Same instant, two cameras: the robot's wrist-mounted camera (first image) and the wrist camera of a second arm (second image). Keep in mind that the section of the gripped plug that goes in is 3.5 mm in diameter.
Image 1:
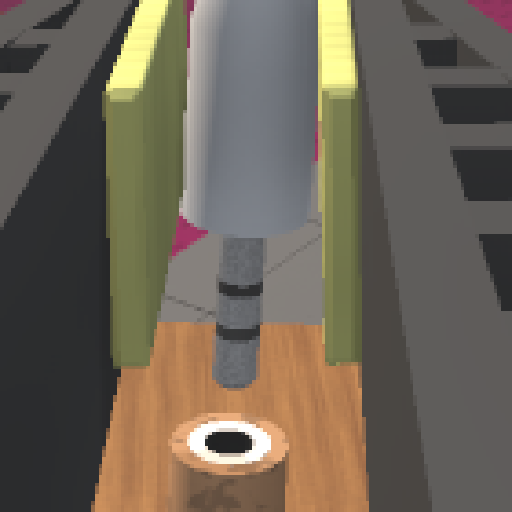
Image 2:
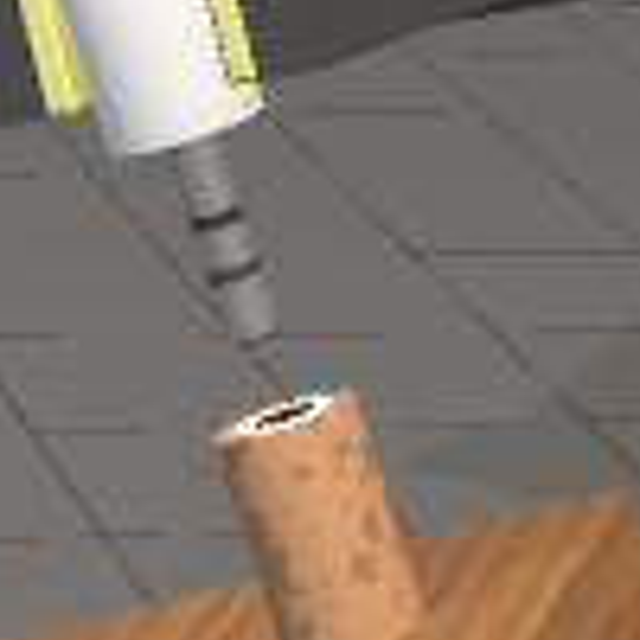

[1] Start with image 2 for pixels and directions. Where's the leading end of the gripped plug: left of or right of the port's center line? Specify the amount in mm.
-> 0 mm
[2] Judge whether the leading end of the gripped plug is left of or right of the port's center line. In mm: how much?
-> 0 mm
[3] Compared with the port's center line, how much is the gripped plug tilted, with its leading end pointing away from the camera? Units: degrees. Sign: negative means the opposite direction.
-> 0
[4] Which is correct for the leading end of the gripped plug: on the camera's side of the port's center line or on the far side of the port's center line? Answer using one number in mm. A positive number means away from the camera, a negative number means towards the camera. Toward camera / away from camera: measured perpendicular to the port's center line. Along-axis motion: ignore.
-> 0
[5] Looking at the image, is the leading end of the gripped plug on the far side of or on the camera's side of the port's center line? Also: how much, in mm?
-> 0 mm
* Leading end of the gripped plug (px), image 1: (234, 381)
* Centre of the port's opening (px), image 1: (229, 442)
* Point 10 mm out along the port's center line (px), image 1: (237, 323)
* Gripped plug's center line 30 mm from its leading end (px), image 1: (257, 9)
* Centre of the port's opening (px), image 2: (283, 416)
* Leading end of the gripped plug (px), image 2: (257, 339)
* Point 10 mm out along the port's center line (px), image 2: (234, 266)
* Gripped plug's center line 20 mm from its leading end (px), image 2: (157, 38)
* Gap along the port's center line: 5 mm
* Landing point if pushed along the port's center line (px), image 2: (283, 416)
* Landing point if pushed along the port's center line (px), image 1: (230, 443)
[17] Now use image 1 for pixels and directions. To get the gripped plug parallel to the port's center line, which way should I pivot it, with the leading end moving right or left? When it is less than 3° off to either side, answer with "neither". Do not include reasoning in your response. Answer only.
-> neither
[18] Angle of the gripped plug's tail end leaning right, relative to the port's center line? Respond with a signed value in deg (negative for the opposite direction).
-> 0
